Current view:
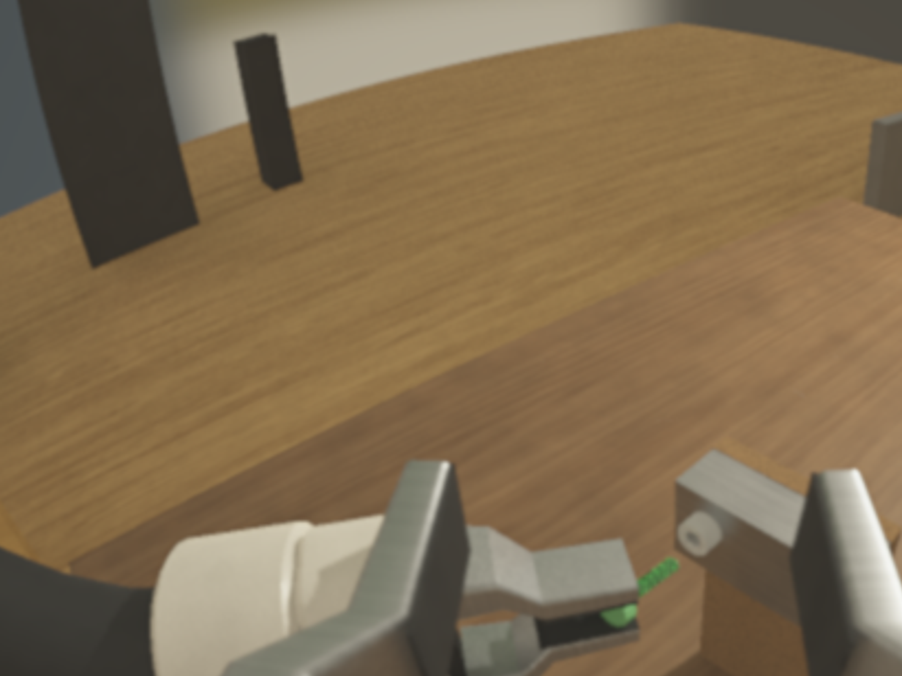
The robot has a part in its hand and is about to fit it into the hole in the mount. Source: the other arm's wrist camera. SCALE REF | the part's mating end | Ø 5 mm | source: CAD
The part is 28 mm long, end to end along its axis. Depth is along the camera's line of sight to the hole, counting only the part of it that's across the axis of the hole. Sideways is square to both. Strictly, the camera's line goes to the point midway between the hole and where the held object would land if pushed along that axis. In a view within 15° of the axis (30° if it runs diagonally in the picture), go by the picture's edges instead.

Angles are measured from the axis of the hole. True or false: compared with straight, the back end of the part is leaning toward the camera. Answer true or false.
true
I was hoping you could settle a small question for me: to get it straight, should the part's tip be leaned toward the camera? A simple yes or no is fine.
Yes
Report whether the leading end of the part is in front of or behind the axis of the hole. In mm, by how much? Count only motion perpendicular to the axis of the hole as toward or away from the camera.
In front, 0.9 mm
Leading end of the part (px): (673, 563)
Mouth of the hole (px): (692, 540)
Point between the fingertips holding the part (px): (630, 590)
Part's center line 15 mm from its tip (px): (641, 587)
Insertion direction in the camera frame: [0.67, -0.45, 0.59]
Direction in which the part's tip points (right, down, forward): [0.66, -0.31, 0.68]
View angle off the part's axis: 52 degrees
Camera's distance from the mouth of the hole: 23.9 cm
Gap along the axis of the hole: 11.6 mm
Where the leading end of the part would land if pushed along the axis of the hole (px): (696, 542)
